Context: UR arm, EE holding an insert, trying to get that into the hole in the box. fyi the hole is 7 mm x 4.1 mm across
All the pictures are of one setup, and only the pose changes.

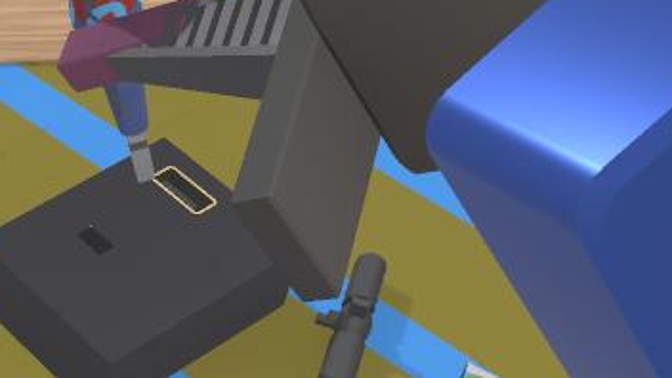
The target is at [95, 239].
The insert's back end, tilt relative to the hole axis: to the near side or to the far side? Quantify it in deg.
near side, 7 deg
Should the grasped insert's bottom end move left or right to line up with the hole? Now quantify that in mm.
left, 7 mm
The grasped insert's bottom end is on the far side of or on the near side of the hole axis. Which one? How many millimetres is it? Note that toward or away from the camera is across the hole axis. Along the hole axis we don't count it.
far side, 8 mm

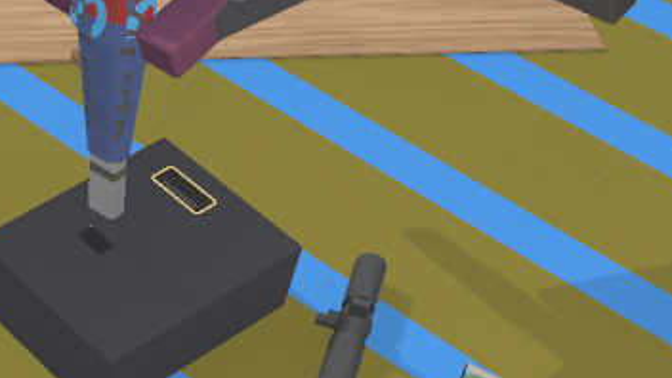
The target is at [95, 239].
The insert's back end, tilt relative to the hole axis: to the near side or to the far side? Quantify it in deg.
far side, 5 deg
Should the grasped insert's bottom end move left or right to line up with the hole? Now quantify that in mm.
left, 1 mm
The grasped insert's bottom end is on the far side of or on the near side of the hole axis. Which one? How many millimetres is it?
near side, 1 mm

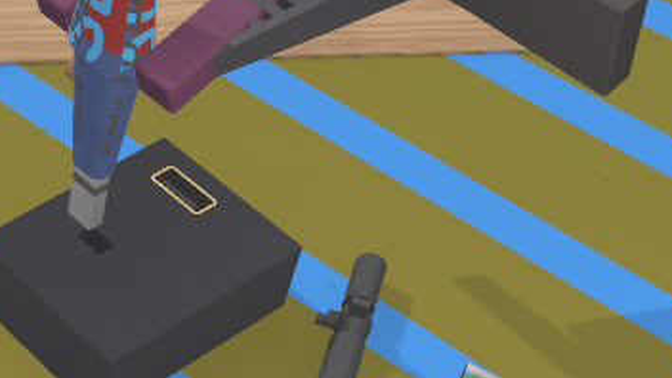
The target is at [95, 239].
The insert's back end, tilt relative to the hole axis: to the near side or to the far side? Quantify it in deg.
0 deg
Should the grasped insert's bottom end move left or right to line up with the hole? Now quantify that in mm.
right, 3 mm
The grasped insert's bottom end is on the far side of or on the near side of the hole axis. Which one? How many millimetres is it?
near side, 3 mm

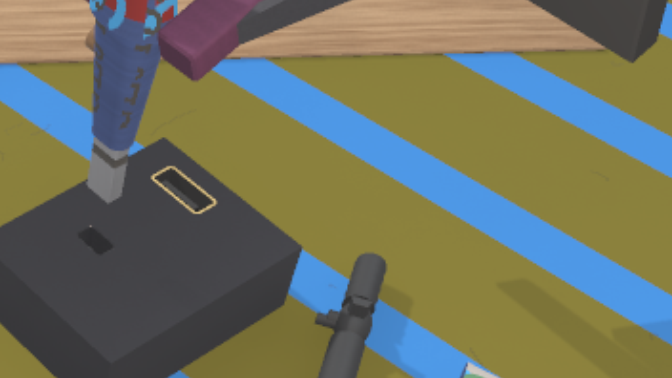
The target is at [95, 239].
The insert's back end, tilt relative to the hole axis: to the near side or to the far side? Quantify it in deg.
0 deg
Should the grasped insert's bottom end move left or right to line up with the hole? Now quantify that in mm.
0 mm
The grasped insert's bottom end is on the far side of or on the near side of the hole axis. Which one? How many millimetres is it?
0 mm

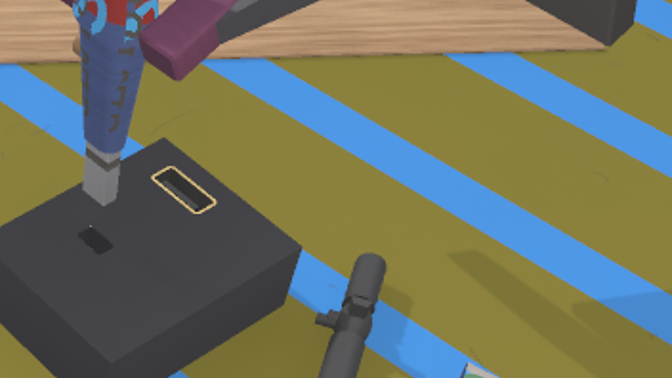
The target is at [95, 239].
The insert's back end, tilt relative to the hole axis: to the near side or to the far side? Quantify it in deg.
0 deg
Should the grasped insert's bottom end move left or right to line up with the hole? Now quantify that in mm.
right, 1 mm
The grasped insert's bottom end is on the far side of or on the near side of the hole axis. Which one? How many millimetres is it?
far side, 2 mm

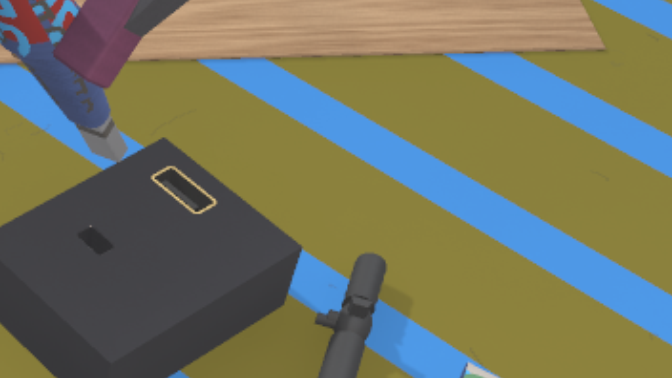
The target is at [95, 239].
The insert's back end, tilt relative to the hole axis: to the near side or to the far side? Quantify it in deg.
near side, 20 deg
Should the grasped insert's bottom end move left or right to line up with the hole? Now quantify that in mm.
0 mm
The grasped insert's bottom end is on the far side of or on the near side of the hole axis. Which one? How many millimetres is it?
0 mm

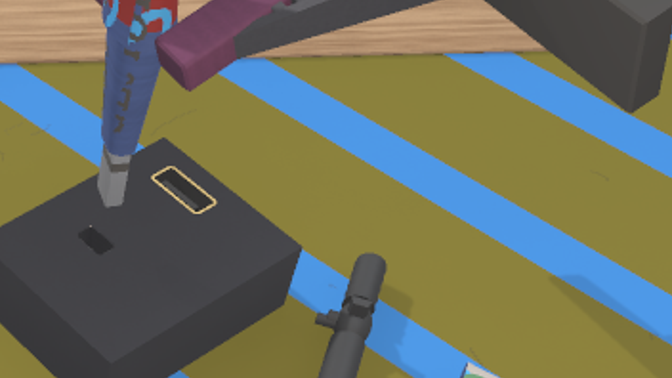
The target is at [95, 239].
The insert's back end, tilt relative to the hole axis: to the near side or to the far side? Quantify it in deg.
0 deg
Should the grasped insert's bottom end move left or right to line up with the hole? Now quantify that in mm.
left, 1 mm
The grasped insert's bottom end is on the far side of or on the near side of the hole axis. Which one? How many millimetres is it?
far side, 1 mm
